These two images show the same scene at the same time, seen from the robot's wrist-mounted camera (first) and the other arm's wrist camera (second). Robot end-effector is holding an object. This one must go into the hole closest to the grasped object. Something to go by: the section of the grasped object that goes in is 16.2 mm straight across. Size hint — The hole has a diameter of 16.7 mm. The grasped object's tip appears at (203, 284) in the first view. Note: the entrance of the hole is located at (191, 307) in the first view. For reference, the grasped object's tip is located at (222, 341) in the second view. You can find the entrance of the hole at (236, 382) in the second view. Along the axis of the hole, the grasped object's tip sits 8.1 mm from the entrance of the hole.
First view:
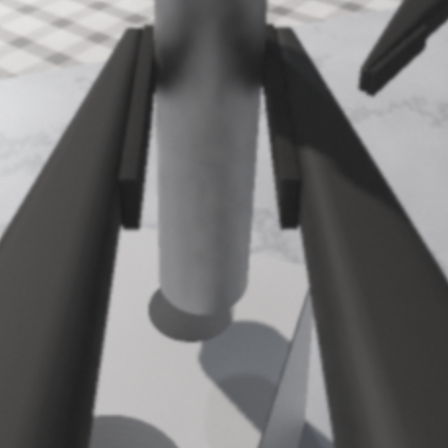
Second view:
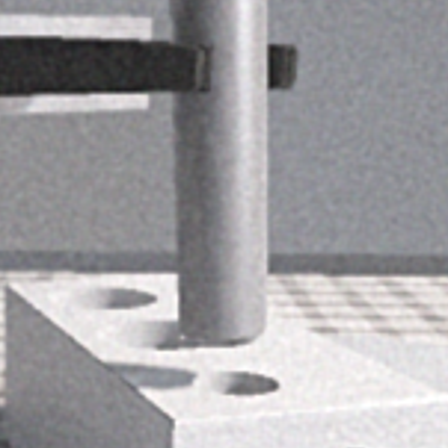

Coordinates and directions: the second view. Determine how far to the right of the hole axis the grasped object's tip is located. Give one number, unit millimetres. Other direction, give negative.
-3
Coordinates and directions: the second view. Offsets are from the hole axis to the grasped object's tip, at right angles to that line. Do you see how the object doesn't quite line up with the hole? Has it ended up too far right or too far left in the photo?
It's ended up too far left.
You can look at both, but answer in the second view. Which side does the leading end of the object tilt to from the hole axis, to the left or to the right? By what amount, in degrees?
right, 5°
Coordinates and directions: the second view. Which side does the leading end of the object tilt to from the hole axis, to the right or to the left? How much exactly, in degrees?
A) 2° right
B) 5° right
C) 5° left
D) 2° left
B
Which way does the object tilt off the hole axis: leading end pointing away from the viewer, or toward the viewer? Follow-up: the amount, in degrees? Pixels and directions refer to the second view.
toward, 3°
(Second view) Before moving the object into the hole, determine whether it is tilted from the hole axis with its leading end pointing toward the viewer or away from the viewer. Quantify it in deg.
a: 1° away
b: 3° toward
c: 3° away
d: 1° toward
b
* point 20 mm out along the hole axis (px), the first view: (189, 225)
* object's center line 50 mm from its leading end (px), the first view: (209, 58)
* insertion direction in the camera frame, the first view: [0.01, 0.89, 0.46]
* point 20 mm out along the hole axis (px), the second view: (244, 279)
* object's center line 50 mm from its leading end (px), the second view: (218, 60)
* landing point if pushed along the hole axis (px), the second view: (219, 382)
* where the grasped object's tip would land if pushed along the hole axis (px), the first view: (203, 316)
